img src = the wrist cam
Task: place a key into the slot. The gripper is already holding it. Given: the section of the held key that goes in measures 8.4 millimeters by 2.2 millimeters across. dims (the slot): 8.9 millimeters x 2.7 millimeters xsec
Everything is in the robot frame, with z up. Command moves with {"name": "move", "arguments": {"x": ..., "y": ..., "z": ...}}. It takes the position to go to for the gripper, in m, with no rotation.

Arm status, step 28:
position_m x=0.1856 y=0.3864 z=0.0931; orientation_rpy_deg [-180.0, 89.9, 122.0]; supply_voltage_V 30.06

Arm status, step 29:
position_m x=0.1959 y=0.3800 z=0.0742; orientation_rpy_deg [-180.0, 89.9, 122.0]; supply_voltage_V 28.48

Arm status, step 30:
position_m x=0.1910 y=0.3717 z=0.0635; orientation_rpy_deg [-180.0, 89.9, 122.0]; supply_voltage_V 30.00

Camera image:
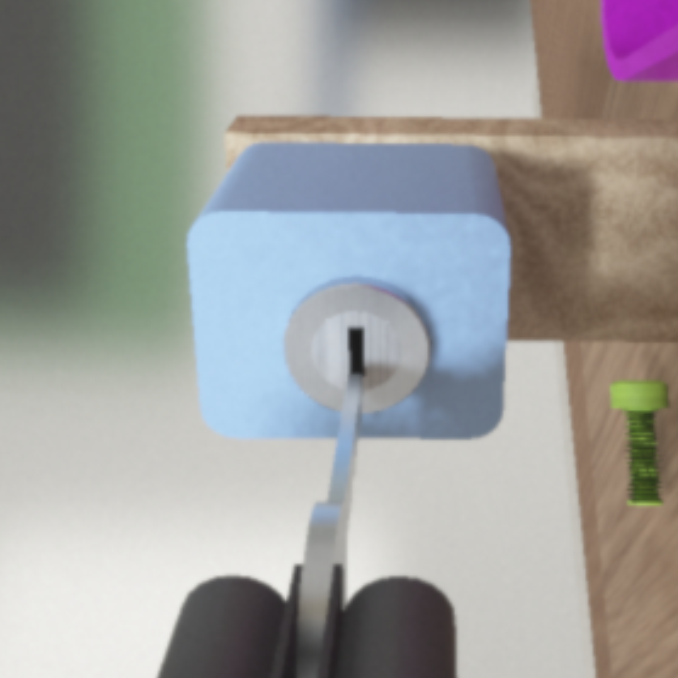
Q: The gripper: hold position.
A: {"name": "move", "arguments": {"x": 0.1910, "y": 0.3717, "z": 0.0635}}
